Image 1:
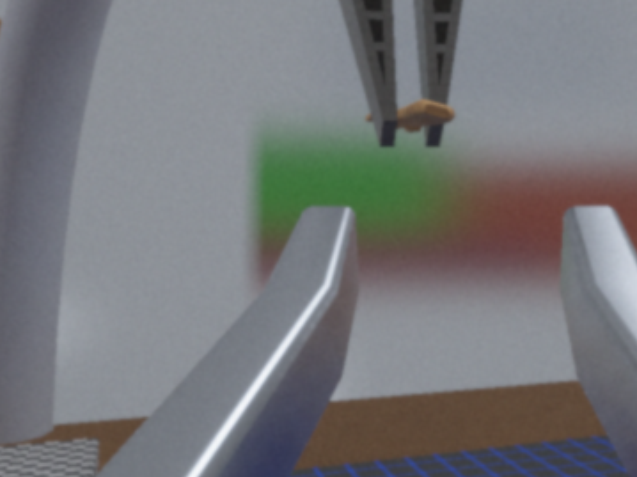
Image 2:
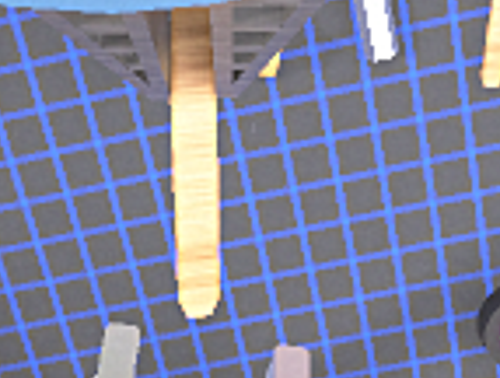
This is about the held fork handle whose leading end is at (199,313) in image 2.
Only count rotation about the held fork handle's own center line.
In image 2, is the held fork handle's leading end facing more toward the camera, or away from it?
Away
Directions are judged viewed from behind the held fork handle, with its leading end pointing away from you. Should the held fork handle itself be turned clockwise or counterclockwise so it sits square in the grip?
Clockwise
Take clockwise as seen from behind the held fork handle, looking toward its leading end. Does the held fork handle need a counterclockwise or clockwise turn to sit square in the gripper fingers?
Clockwise
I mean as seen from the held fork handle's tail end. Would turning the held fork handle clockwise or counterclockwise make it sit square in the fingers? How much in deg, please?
Clockwise, 14°
